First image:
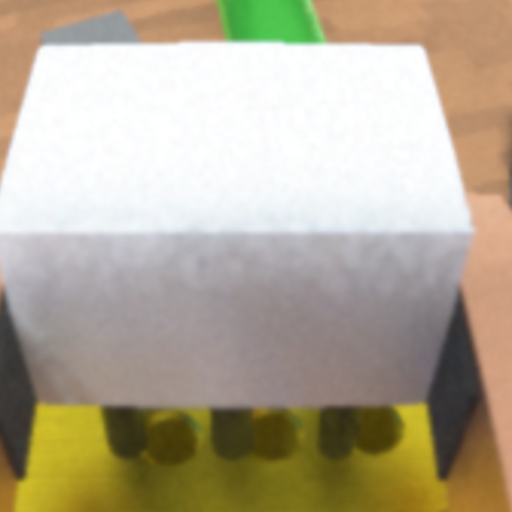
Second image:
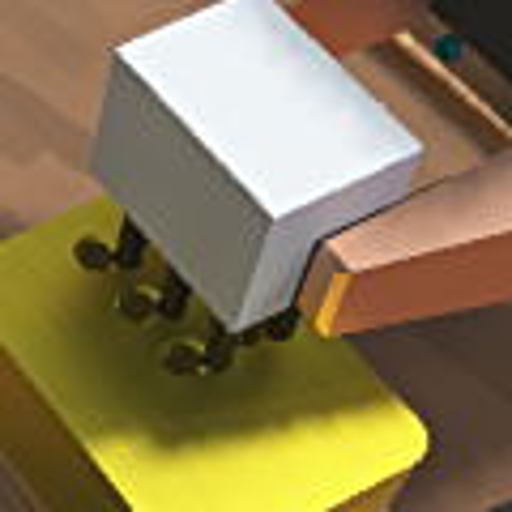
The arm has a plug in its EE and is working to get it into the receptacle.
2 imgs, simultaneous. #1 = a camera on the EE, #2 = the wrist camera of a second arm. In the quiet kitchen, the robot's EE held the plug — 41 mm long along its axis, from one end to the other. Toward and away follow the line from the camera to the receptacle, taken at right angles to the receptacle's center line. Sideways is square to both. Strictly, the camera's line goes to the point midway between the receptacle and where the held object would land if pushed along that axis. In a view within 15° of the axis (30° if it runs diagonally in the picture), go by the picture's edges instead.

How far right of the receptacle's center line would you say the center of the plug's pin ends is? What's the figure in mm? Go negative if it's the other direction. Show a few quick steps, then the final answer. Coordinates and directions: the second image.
Leading end at x=202, y=294, receptacle at x=170, y=290
Gap along the axis ≈ 2.2 mm
Pushed straight in, it lands at x=198, y=303
Its miss has a component of 31.3 px right
Scale that way ≈ 6.27 px/mm
Offset = 31.3 / 6.27 = 5.0 mm
=> 5.0

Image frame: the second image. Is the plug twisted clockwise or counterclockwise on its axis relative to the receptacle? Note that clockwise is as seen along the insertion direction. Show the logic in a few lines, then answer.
Across its leading end, its midline runs from x=152, y=238 to x=254, y=352
Matched to the receptacle, that would run from x=150, y=239 to x=256, y=351
So it's rolled about 2° clockwise
=> clockwise

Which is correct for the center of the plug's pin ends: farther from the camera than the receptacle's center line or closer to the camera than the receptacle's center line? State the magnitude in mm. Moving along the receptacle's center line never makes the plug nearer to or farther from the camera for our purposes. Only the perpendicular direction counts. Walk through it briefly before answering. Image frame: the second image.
The second image: leading end at x=202, y=294, receptacle at x=170, y=290
The first image: leading end at x=231, y=399, receptacle at x=268, y=391
Let g be the gap along the axis, d the offset away from the second image's camera, and s the offset to the right in the second image
s ≈ 5.0 mm
In the second image it looks 0.9 mm out along the axis: 0.66 g + 0.75 d - 0.01 s = 0.9
In the first image it looks -0.9 mm out along the axis: 0.54 g - 0.67 d - 0.51 s = -0.9
Solving: g = 2.2 mm, d = -0.7 mm
=> 0.7 mm closer

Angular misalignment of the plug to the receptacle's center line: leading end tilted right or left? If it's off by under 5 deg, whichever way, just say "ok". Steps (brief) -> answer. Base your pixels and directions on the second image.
Leading end at x=202, y=294
30 mm back along its center line: x=246, y=155
If it were straight, that would be at x=258, y=160
The difference has a component of 12.9 px left
At about 7.05 px/mm, that's 12.9 / 7.05 = 1.8 mm
Its top leans asin(1.8 / 30) = 3° that way, so its leading end points right
=> ok
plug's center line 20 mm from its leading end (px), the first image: x=231, y=289
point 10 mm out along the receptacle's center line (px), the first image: x=266, y=343
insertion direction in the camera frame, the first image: [0.05, 0.65, 0.76]
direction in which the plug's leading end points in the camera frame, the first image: [0.00, 0.68, 0.74]
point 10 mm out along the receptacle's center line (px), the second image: x=186, y=248
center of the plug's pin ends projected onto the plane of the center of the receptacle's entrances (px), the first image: x=232, y=409

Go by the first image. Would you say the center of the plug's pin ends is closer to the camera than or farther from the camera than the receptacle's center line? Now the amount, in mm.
2.3 mm closer

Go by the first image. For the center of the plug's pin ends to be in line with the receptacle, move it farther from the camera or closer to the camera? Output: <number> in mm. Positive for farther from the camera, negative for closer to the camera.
2.3

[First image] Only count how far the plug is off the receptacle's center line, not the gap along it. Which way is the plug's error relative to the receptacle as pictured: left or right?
Left
